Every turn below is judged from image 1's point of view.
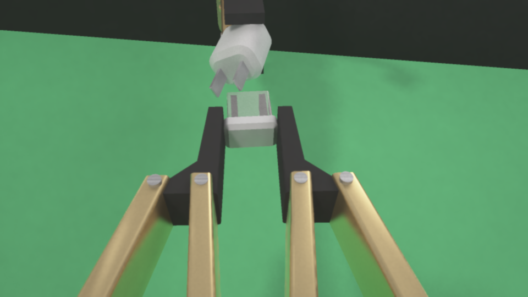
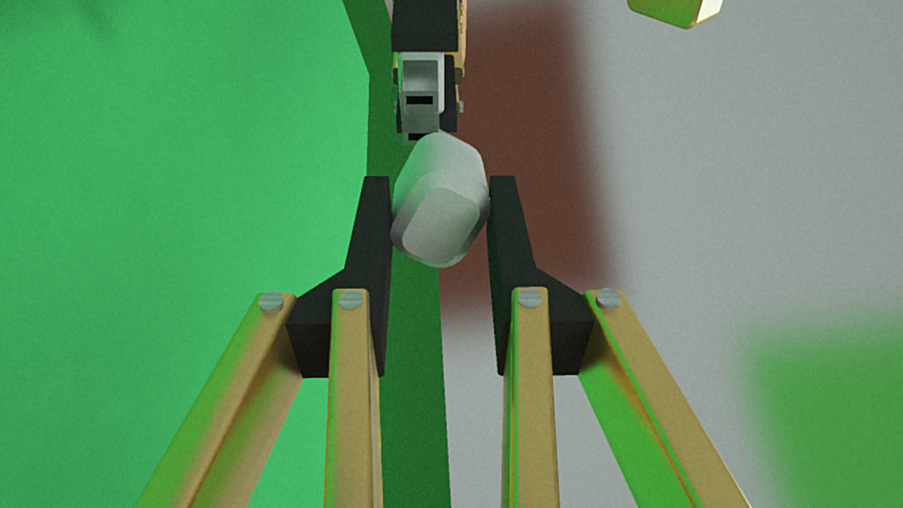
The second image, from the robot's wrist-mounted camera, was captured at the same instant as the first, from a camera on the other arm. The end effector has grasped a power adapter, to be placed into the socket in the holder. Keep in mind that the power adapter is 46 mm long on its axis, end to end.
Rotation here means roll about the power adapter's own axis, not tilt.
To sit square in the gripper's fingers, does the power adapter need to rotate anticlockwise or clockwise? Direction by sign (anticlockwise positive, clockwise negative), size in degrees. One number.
-28

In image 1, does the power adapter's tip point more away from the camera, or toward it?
Toward
